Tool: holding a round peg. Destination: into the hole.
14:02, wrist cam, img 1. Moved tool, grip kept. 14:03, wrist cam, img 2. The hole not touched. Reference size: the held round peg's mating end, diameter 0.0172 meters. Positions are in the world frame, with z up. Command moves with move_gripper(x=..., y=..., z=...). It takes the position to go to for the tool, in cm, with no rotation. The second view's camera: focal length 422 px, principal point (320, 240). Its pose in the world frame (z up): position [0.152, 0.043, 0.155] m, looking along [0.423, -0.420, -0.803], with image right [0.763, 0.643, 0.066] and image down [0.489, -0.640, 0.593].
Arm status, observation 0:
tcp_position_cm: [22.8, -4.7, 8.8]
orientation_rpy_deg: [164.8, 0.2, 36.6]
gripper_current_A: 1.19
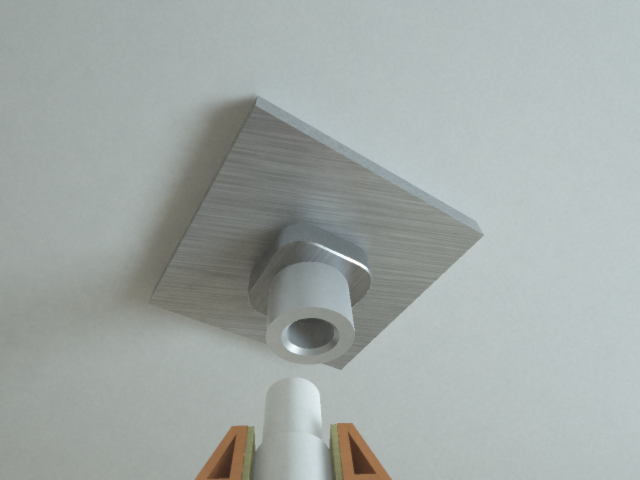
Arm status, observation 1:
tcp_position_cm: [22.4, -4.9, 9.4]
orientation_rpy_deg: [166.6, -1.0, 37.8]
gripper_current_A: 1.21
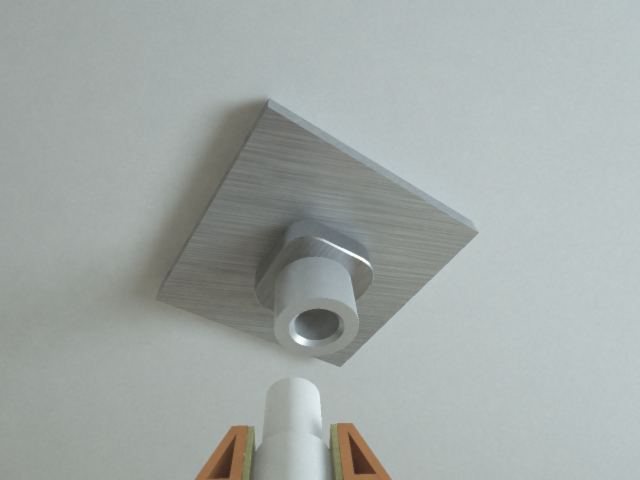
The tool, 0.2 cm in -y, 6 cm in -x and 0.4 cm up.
move_gripper(x=16.4, y=-5.1, z=9.8)
